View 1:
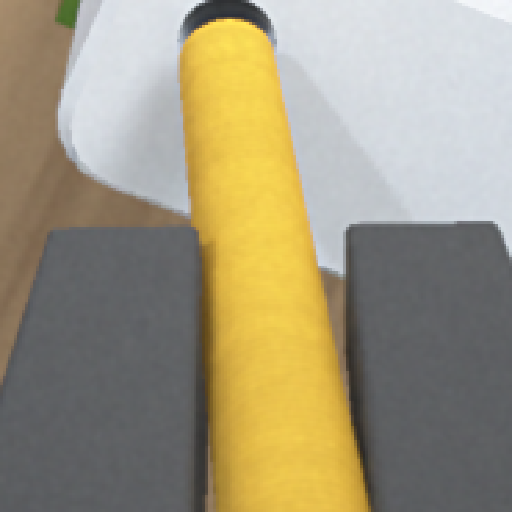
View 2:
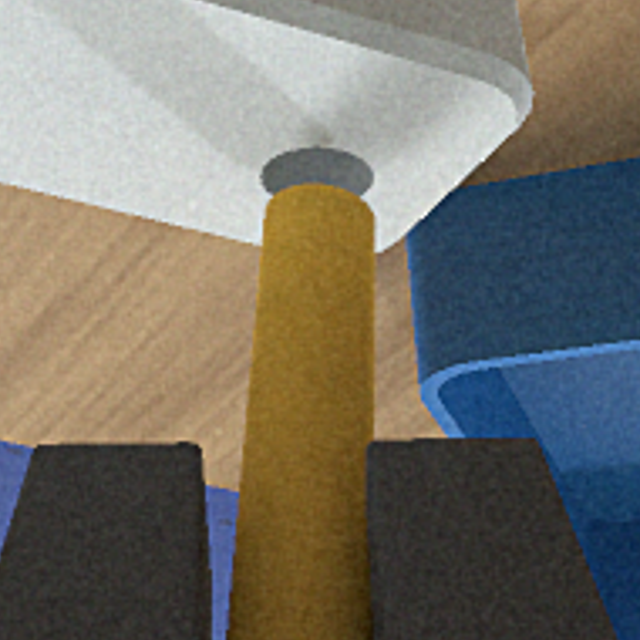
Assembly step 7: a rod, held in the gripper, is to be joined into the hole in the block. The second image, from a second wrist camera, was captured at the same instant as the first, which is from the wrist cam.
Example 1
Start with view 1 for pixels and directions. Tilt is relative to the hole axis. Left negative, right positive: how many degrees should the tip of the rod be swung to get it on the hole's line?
4°
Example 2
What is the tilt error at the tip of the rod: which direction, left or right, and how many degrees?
Left, 4°
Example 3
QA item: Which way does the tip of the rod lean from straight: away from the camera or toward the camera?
The tip leans 7° toward the camera.
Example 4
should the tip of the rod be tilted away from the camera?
yes
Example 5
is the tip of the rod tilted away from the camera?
no
